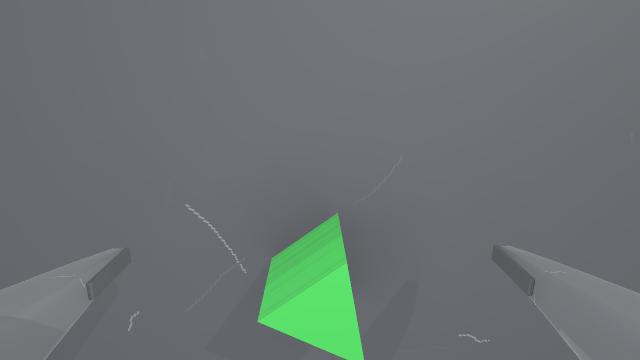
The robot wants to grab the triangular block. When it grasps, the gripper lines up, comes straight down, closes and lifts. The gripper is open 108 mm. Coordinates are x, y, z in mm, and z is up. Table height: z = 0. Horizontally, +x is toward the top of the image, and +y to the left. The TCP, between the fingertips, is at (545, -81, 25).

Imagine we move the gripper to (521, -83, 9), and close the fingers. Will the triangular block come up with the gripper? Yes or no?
Yes
